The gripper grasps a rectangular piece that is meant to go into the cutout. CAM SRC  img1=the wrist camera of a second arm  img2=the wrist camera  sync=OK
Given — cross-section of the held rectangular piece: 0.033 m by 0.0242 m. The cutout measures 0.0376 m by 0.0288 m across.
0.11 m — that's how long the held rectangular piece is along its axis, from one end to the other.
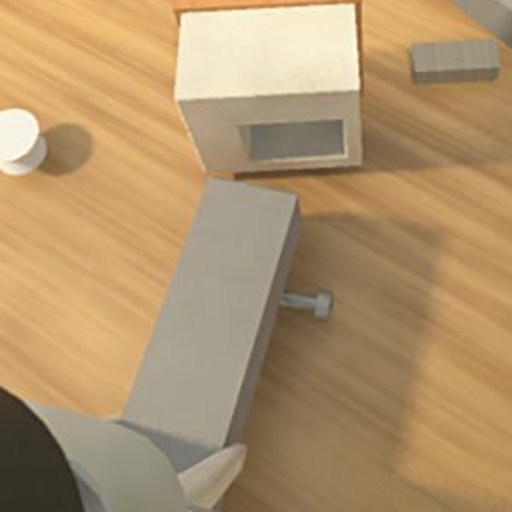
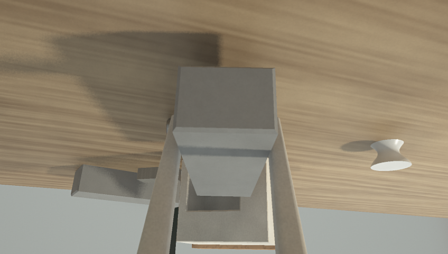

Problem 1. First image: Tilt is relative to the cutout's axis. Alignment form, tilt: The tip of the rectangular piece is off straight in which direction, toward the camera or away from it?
The tip is off straight by 2° toward the camera.
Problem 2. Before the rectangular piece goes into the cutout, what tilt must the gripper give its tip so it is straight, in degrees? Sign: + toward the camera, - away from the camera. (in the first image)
-2°
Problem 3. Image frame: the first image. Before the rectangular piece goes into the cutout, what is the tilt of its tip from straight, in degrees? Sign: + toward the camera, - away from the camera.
+2°
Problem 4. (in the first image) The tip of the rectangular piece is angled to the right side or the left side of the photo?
It is angled to the right side.
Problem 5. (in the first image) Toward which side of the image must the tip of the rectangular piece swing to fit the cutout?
Left
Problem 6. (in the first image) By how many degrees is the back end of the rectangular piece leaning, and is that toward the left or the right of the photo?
16°, toward the left.
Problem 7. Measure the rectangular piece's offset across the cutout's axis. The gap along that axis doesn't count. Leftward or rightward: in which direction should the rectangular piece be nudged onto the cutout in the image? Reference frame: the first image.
Rightward
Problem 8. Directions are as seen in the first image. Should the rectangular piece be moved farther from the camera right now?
No
